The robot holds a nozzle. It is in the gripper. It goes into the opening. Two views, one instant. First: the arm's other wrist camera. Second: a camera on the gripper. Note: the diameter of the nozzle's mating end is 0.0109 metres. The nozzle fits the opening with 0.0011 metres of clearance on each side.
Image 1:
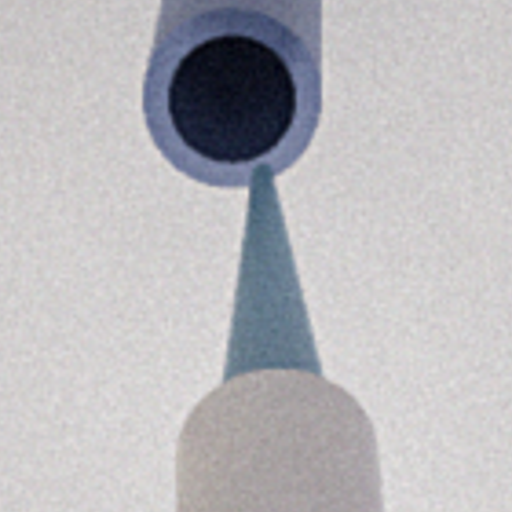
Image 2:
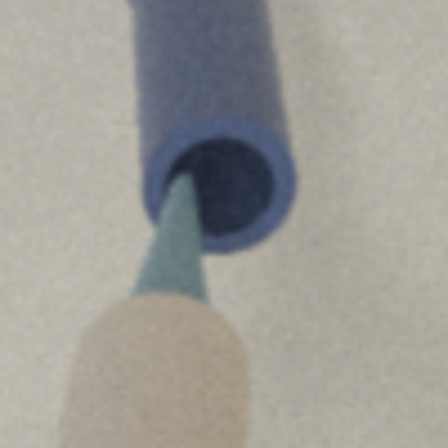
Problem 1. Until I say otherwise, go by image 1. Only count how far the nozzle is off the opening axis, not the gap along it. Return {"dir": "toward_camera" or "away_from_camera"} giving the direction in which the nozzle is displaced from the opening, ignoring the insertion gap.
{"dir": "away_from_camera"}
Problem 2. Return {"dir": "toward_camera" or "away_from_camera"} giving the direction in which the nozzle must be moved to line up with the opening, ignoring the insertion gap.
{"dir": "toward_camera"}
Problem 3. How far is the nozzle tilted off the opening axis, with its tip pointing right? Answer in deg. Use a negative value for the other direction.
-3.2
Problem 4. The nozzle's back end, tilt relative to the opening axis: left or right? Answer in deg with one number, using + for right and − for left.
3.2
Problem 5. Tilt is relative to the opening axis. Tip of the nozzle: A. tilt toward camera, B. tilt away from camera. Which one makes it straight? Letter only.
B
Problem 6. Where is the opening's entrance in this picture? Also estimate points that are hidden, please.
(232, 100)
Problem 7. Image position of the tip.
(262, 173)
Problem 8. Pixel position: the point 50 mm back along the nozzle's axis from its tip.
(275, 442)
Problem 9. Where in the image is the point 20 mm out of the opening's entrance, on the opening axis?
(225, 159)
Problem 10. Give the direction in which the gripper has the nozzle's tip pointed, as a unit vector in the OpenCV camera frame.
[0.01, -0.65, 0.76]
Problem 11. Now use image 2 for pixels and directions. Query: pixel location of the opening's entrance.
(219, 187)
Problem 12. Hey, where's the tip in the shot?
(183, 184)
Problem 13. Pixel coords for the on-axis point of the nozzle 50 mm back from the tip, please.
(161, 366)
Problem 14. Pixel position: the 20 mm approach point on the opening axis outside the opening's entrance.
(228, 274)
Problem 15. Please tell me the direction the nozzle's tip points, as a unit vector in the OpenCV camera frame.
[0.12, -0.51, 0.85]
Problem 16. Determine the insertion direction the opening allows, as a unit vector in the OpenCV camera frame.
[0.03, -0.62, 0.78]
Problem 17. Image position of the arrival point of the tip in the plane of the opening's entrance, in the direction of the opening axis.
(180, 155)
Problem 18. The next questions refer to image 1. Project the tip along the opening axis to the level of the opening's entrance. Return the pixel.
(263, 152)
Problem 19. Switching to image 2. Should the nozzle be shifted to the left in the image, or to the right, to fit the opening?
It should be shifted to the right.
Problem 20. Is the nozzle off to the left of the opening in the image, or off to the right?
It's off to the left.
